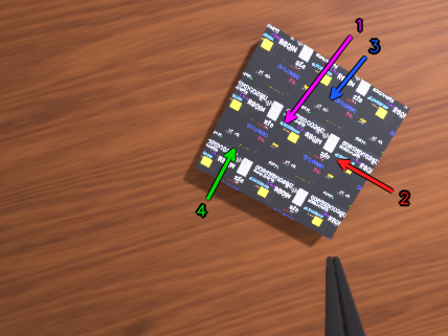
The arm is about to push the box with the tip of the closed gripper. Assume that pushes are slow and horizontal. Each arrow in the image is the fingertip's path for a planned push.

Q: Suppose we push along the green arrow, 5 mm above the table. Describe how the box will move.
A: It slides, and turns clockwise by about 10° (seen from above).

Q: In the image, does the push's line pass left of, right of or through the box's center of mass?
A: Left of it

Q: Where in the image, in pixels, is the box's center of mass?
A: [301, 137]

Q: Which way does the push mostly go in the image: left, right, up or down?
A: up

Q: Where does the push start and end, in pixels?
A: From [208, 198] to [233, 150]
